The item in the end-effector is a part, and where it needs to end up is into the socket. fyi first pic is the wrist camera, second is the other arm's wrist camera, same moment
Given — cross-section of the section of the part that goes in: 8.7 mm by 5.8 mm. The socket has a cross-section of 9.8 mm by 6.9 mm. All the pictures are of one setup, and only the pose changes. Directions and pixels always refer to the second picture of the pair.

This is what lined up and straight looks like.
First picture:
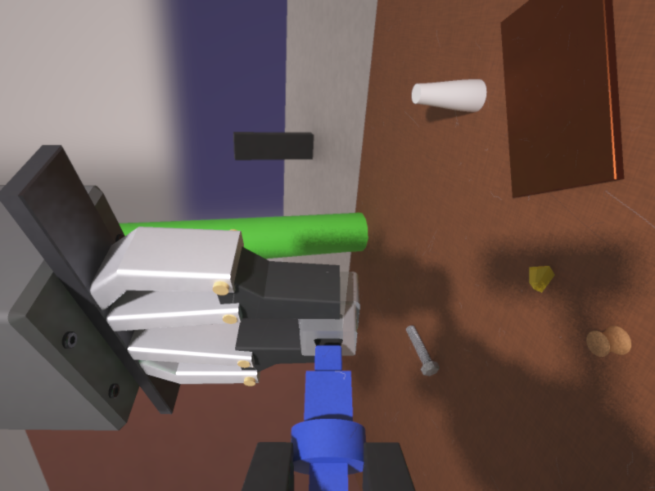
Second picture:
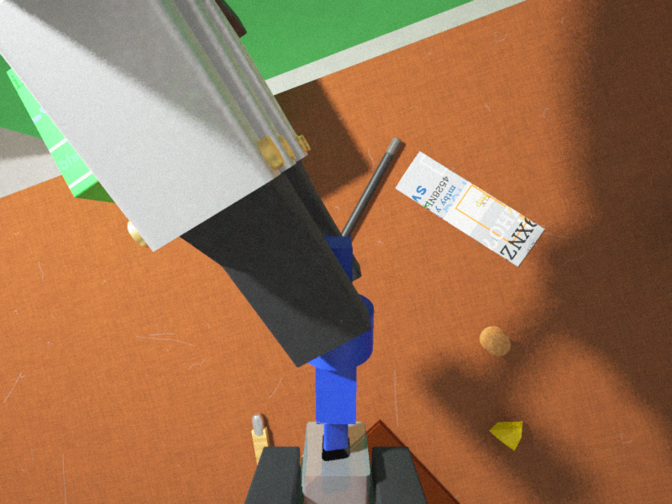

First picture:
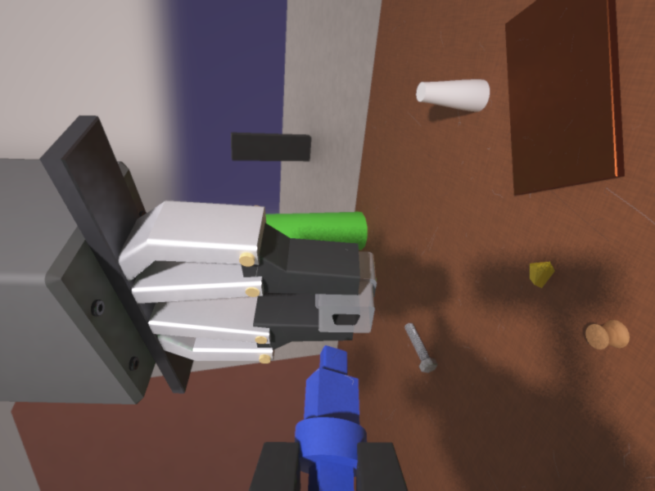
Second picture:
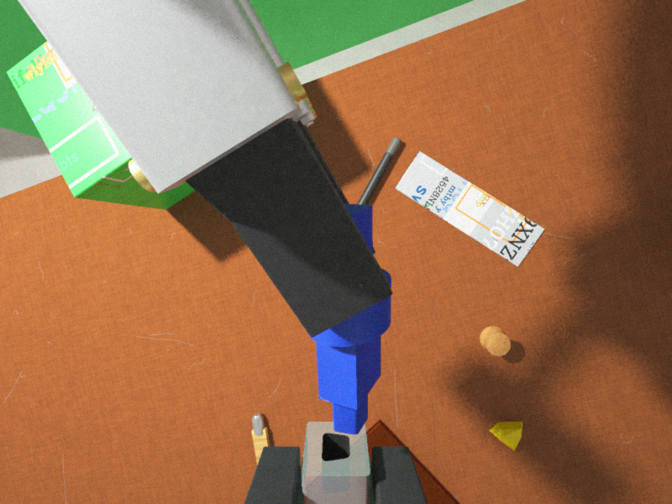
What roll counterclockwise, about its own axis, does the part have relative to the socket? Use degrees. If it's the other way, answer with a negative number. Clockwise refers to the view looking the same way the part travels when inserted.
-27
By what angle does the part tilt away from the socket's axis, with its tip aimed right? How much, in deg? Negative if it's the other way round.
2
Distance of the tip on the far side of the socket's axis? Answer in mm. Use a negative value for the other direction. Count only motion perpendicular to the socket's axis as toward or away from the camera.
-4.5
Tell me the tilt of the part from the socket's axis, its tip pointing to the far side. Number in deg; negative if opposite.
1
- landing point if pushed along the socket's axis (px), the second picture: [351, 460]
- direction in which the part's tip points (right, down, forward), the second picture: [0.03, 0.96, 0.29]

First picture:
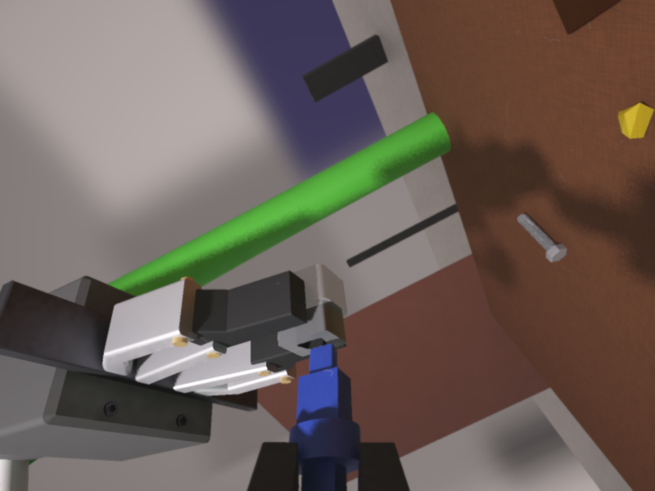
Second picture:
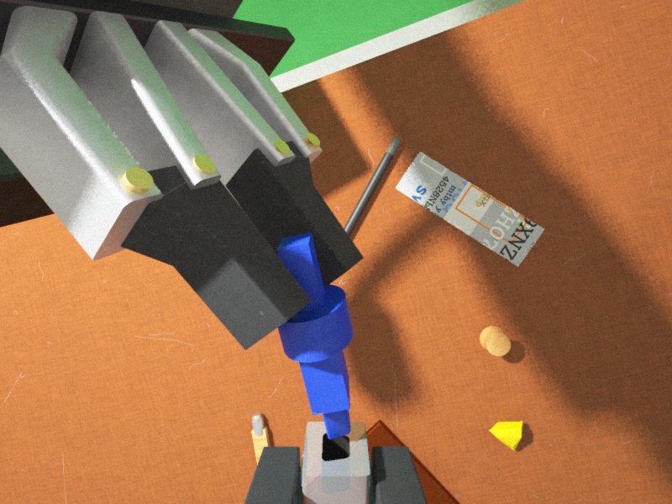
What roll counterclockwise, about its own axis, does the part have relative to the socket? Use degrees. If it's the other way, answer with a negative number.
0
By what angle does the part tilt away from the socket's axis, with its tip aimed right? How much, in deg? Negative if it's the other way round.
12
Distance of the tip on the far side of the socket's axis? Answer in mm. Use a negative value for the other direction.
3.8
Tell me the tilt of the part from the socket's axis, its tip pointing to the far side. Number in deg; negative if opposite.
0
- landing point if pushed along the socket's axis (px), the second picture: [339, 435]
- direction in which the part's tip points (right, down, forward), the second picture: [0.20, 0.94, 0.27]

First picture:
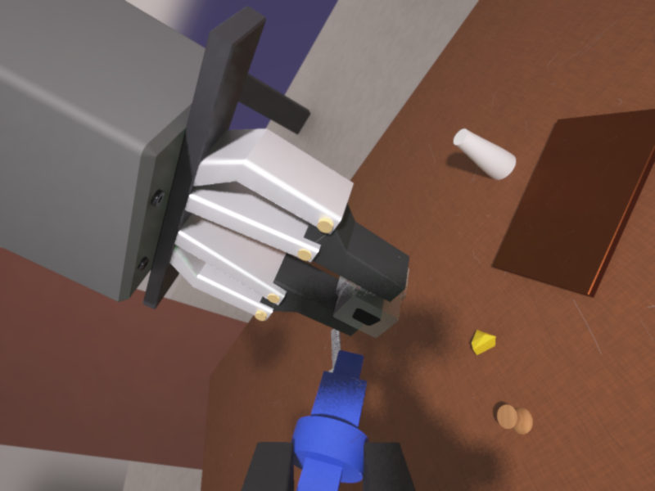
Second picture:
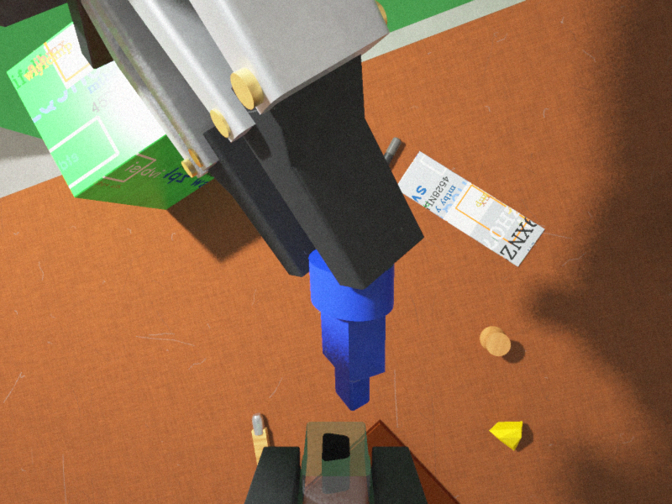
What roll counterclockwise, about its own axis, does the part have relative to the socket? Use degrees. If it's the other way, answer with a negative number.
26
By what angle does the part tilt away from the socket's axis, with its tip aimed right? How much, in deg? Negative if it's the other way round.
2
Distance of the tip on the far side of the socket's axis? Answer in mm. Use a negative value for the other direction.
-0.2
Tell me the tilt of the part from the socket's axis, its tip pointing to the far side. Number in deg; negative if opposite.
2
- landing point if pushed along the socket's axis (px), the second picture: [352, 447]
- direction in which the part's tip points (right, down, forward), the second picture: [0.03, 0.95, 0.31]

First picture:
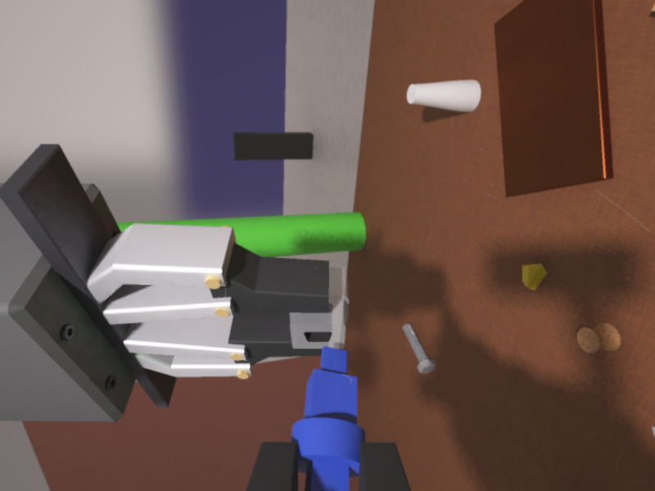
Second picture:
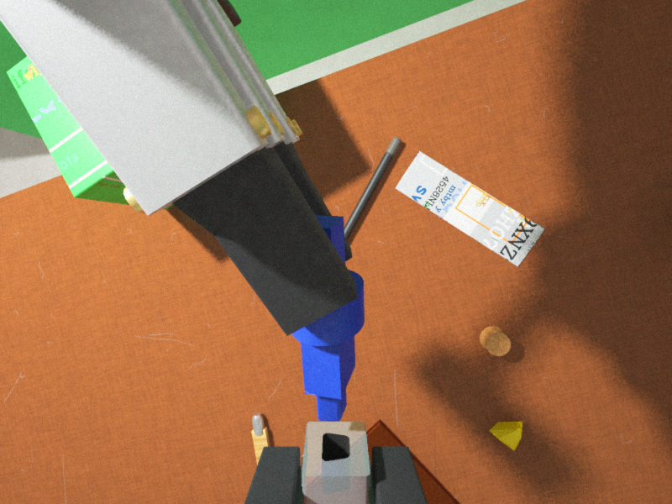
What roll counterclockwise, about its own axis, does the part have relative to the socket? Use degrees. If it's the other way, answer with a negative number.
-16
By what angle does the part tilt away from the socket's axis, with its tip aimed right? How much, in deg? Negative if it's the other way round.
3
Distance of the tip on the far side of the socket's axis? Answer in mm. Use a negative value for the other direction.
5.2
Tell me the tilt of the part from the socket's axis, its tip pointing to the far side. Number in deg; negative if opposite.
3
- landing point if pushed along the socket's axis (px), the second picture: [333, 432]
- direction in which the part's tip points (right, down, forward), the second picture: [0.04, 0.95, 0.32]
